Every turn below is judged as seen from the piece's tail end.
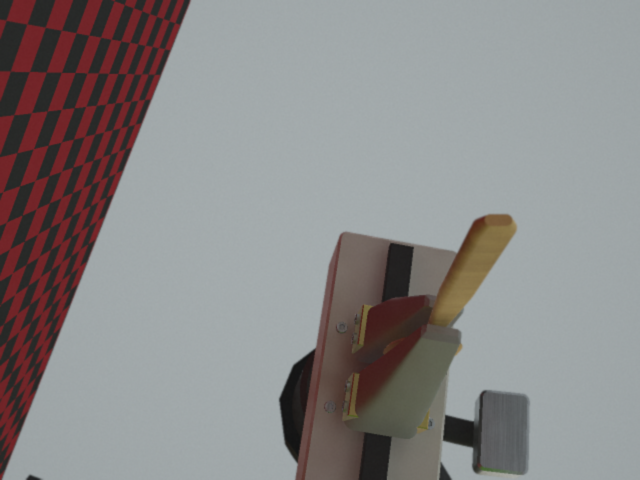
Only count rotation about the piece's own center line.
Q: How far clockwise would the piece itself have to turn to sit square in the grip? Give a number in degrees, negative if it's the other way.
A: -9.5
